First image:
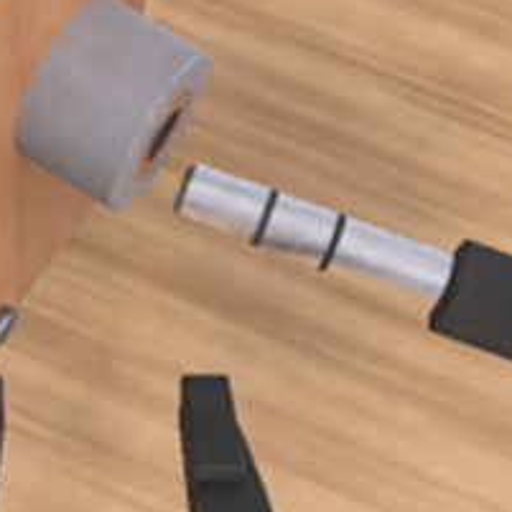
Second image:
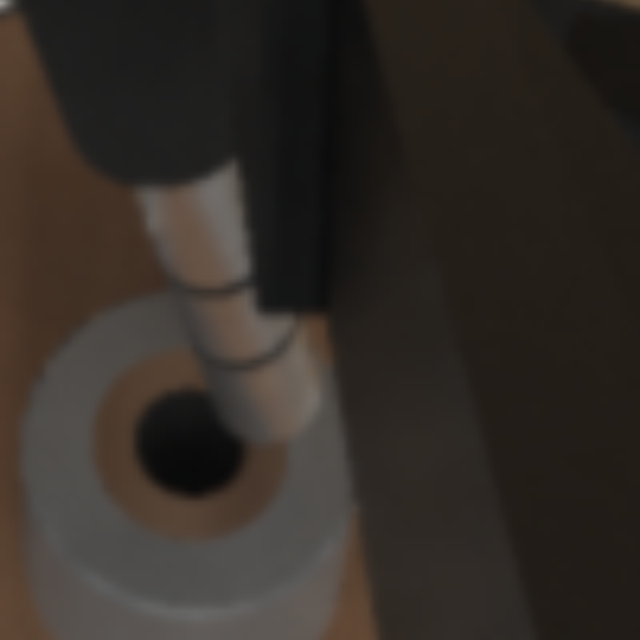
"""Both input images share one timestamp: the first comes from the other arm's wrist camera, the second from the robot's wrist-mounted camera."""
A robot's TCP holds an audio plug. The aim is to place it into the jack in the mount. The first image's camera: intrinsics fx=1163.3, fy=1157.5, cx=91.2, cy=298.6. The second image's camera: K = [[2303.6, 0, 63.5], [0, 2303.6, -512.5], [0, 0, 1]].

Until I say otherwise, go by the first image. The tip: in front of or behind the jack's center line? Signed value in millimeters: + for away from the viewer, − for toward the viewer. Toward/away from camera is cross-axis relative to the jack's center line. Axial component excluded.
-2.0
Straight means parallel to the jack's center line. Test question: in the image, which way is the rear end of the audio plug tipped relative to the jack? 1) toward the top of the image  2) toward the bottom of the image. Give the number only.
1
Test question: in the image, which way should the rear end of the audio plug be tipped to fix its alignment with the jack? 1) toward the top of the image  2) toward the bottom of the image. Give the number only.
2
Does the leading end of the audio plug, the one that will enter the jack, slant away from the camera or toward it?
toward
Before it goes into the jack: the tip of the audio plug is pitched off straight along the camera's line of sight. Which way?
Toward the lens
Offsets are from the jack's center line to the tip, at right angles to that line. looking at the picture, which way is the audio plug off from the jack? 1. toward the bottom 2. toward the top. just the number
1
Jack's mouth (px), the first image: (163, 134)
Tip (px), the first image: (179, 187)
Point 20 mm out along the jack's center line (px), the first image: (322, 229)
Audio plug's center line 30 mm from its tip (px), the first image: (448, 285)
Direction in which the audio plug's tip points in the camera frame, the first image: [-0.93, -0.35, 0.07]
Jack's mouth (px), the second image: (190, 442)
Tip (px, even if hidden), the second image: (270, 398)
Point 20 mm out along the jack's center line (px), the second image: (204, 261)
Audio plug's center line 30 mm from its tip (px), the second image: (167, 95)
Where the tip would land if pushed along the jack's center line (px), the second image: (265, 439)
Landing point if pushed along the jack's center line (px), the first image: (141, 164)
